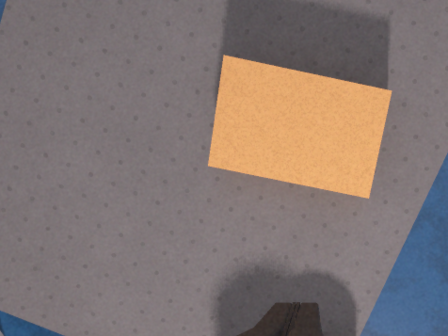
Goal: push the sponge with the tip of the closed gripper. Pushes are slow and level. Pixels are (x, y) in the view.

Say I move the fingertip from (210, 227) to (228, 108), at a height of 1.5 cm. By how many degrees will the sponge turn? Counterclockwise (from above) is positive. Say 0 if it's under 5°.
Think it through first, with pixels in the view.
In the view, it goes mostly up.
The center of mass is at (300, 130).
The push's line passes left of the center of mass.
Pushing up, left of the center of mass, turns it clockwise.
Answer: -33
